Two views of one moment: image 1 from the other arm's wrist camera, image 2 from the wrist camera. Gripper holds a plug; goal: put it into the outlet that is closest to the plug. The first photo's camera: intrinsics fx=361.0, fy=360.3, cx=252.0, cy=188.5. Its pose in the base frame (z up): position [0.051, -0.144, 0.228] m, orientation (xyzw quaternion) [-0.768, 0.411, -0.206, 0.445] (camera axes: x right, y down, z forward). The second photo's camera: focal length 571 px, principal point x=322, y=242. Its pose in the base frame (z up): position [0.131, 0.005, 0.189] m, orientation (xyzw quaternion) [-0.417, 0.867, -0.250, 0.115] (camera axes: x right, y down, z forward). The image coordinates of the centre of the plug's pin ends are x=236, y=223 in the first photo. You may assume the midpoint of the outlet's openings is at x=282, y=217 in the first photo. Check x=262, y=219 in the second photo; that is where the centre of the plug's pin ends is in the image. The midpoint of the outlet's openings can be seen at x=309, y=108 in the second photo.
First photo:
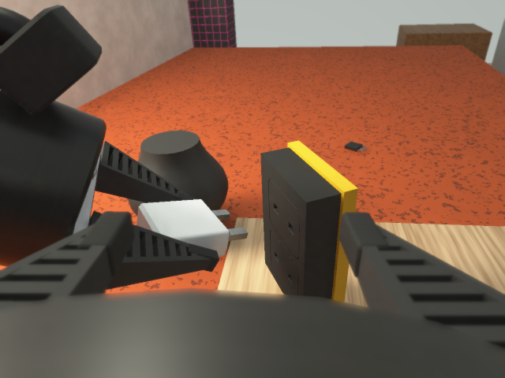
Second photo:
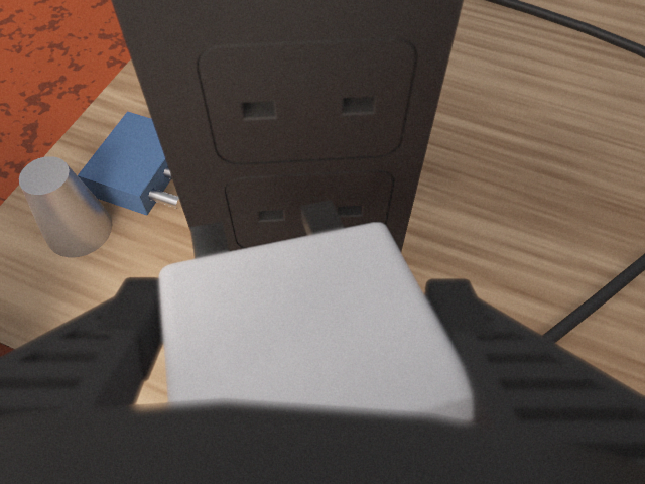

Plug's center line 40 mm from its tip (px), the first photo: x=174, y=230
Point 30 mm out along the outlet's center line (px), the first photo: x=235, y=230
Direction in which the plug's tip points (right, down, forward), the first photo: [0.83, -0.05, 0.55]
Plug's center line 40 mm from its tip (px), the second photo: x=311, y=382
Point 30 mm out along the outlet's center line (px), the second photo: x=318, y=221
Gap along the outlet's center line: 26 mm
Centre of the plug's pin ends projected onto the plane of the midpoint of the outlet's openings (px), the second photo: x=260, y=122
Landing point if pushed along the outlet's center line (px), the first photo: x=275, y=213
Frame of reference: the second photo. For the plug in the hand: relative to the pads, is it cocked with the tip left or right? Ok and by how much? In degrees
Left, 15°
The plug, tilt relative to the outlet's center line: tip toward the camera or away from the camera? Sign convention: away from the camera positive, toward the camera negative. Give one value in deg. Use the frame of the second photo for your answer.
17
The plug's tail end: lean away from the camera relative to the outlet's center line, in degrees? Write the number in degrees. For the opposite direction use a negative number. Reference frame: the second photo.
-17
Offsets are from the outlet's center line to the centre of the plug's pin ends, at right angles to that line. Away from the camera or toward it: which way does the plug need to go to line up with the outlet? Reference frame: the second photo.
toward
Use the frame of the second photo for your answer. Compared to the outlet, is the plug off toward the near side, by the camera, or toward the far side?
Toward the far side, 4 mm.
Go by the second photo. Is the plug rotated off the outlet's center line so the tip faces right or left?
Left
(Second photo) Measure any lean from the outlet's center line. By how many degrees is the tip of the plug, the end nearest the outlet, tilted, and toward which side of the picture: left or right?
10° to the left
